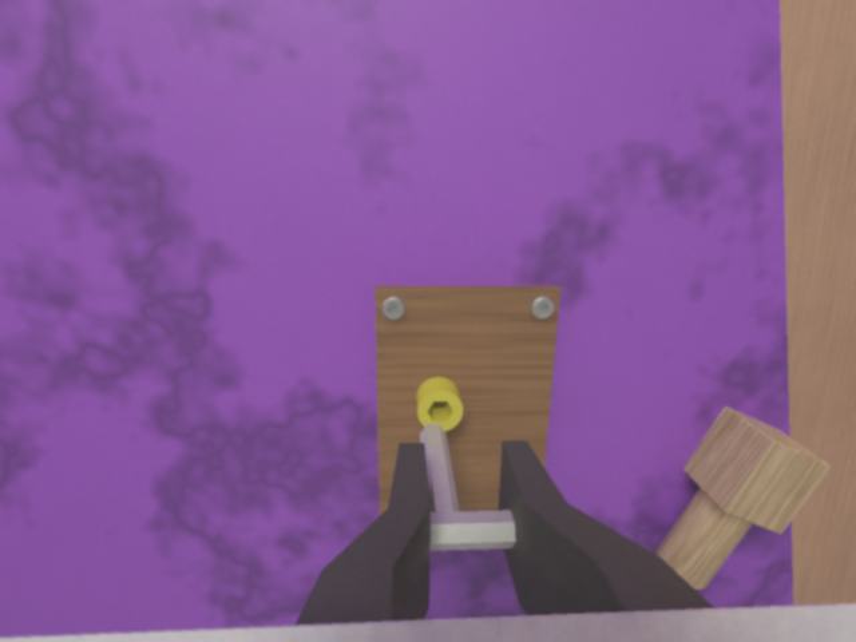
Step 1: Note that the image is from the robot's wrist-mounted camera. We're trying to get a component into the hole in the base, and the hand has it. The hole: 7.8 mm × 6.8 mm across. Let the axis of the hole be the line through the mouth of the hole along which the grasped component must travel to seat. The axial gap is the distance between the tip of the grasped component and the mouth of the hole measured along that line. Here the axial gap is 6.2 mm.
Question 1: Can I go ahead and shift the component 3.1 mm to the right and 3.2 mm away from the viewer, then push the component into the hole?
No. That move goes the wrong way. Shift the component 3.1 mm to the right and 3.2 mm toward the viewer. Then slide it straight in.
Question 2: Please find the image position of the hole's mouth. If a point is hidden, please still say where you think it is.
(440, 411)
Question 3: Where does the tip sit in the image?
(432, 433)
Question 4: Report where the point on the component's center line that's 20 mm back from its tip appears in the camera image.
(438, 474)
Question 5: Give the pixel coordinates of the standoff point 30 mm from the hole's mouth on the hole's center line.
(450, 470)
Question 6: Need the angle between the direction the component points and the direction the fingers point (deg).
0.9°
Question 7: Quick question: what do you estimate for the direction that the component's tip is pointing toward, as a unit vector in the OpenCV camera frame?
[-0.05, -0.29, 0.96]
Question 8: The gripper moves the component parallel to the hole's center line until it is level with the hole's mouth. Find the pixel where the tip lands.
(431, 422)
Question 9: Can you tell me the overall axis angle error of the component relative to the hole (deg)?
0.0°
